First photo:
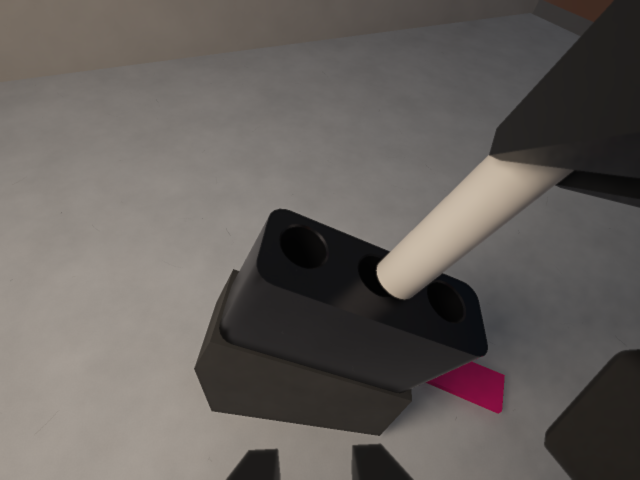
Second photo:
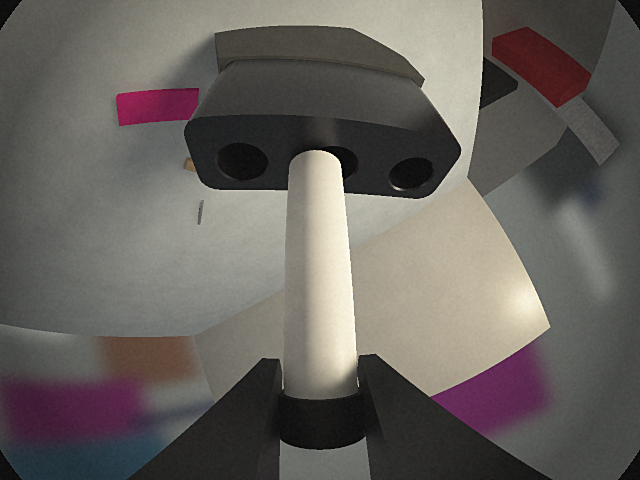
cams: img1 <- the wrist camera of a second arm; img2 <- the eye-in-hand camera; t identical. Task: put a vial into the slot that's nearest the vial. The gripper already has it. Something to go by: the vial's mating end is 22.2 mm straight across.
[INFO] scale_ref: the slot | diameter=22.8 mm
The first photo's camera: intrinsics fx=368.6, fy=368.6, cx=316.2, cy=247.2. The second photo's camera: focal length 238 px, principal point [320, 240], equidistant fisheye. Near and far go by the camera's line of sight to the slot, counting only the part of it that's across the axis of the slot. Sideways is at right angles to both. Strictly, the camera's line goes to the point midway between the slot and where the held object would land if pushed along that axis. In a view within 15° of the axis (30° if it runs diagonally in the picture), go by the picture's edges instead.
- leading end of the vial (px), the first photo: [395, 279]
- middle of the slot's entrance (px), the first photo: [379, 275]
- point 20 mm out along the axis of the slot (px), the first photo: [404, 252]
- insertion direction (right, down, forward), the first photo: [-0.42, 0.55, 0.72]
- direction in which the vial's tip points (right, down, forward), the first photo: [-0.44, 0.57, 0.69]
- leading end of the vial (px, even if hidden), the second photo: [315, 167]
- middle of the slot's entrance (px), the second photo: [331, 166]
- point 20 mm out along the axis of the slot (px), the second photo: [335, 202]
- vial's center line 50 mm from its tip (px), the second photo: [317, 281]
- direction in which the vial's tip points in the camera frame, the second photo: [-0.03, -0.90, 0.44]
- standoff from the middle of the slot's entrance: 1.8 mm
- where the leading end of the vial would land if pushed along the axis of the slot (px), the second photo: [315, 164]
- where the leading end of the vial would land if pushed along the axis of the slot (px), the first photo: [393, 281]

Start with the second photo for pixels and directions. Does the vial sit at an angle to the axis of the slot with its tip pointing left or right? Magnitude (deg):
right, 1°

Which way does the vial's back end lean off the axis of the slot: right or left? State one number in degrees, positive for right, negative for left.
-1

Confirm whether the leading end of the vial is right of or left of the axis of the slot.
left

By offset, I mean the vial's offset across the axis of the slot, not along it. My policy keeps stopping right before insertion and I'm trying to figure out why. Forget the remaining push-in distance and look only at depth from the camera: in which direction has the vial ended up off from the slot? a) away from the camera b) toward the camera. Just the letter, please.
b

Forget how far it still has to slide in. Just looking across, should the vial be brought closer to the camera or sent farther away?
farther away

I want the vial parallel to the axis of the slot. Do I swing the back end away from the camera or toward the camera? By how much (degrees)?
toward, 2°

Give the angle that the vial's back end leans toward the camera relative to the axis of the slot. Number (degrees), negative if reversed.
-2

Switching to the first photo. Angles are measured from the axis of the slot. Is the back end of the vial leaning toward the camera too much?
No

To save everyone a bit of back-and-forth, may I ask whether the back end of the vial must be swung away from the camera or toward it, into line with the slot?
Toward
